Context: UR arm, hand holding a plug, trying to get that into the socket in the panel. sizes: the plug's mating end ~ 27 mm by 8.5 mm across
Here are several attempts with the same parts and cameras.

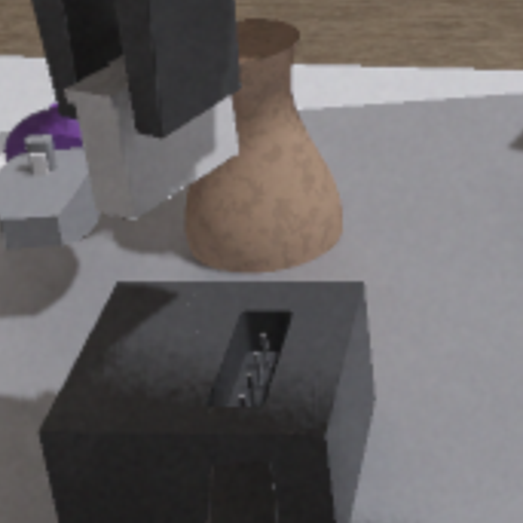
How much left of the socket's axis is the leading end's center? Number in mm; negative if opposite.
8.9
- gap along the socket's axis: 28.2 mm

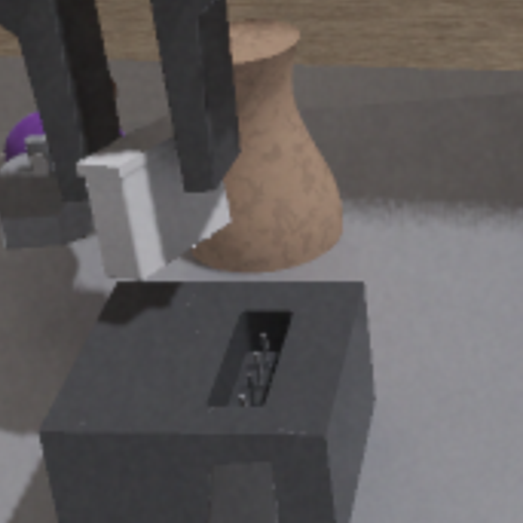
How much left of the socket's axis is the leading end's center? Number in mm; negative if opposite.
10.8
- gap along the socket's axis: 7.4 mm

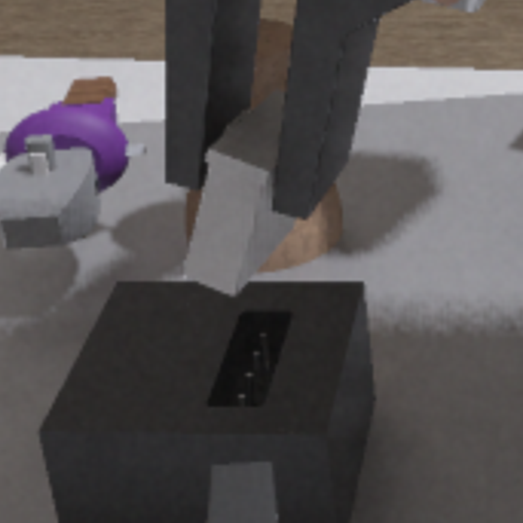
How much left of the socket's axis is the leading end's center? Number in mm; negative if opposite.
-0.5
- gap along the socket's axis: 24.5 mm

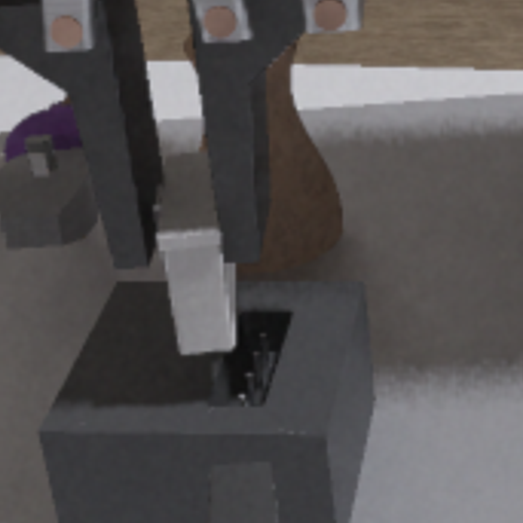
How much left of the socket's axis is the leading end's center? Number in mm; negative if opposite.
5.7
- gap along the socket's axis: 9.5 mm

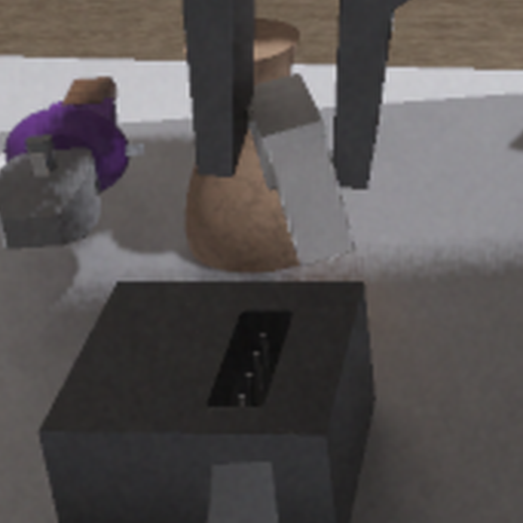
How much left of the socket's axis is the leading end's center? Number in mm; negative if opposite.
-12.8
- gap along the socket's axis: 23.9 mm

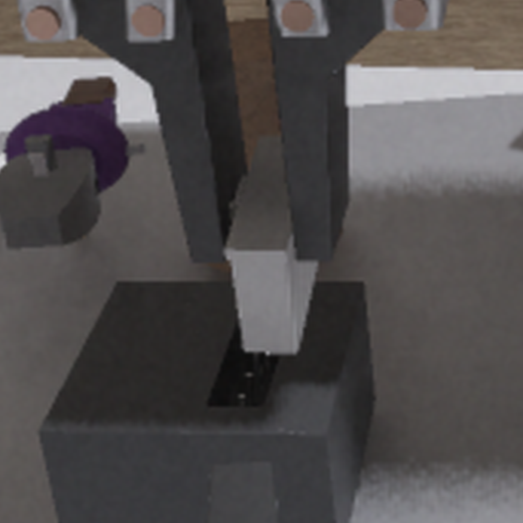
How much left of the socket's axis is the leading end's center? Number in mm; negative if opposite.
-6.5
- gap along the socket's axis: 11.2 mm

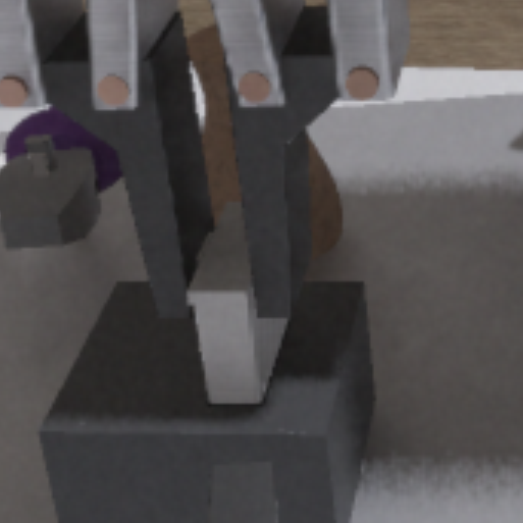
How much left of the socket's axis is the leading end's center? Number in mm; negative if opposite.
0.0
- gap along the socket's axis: 0.2 mm
